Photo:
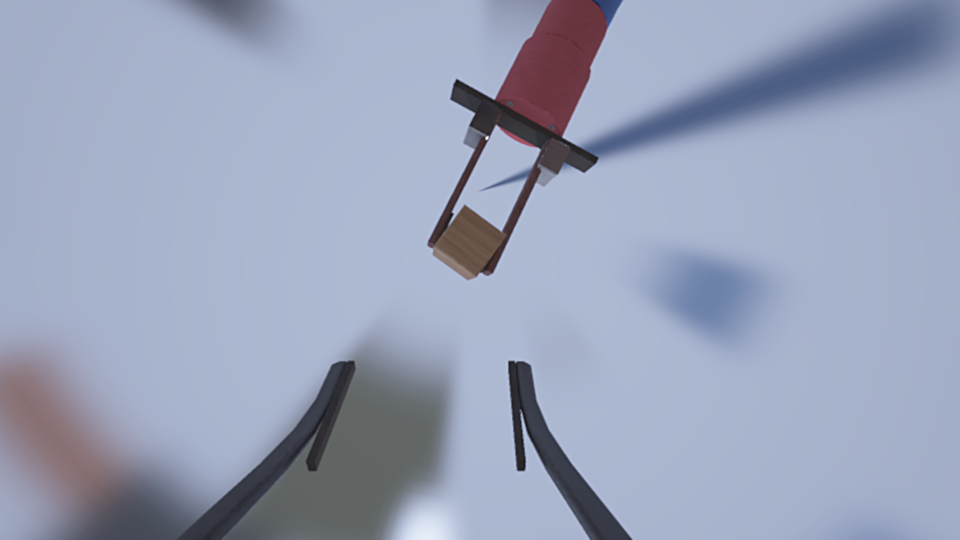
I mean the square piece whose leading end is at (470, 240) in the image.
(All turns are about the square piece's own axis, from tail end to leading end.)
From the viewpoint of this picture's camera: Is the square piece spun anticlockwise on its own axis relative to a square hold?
No
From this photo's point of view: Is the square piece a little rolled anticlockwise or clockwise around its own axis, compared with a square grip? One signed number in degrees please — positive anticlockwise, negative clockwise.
-9.5
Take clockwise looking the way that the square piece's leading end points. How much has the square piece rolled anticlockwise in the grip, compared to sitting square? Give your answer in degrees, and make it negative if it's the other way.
9.5
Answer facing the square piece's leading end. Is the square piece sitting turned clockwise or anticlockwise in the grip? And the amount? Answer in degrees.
Clockwise, 9.5°
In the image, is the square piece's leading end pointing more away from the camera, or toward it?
Toward
